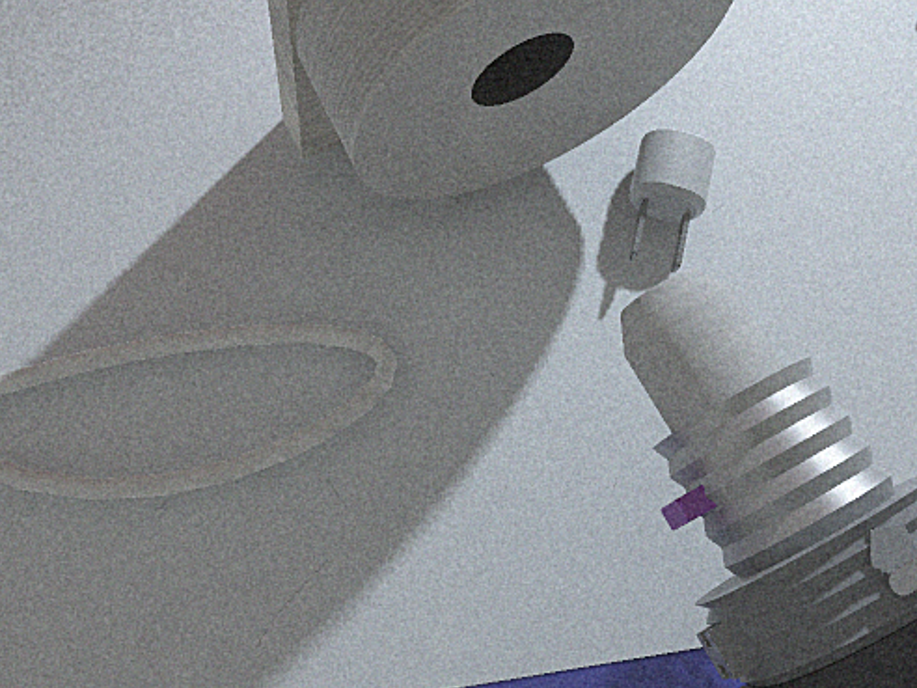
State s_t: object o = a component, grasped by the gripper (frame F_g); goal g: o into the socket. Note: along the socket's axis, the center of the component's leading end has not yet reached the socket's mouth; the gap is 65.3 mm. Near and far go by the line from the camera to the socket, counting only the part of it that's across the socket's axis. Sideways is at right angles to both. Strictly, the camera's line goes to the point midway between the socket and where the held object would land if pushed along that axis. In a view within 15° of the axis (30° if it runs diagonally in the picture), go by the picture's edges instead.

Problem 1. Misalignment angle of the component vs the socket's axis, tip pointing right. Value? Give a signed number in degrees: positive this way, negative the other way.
-2
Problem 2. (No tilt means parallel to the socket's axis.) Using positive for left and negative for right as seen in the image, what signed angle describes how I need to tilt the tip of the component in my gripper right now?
-2°
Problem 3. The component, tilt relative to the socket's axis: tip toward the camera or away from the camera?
toward
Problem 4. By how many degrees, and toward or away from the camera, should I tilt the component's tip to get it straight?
3 degrees, away from the camera.
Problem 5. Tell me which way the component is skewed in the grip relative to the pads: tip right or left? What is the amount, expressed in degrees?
left, 1°
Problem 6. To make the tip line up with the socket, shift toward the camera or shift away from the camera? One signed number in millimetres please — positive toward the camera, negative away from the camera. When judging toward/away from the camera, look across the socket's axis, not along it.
0
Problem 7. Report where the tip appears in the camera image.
[658, 292]
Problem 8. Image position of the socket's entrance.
[522, 70]
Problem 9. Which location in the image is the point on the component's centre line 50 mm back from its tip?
[789, 494]
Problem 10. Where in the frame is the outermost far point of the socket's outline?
[534, 90]
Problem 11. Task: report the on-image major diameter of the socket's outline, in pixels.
117 px
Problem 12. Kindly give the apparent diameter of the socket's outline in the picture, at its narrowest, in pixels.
48 px
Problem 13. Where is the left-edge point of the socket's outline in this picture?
[473, 100]
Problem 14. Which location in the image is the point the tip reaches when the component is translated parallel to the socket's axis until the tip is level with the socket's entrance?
[522, 70]
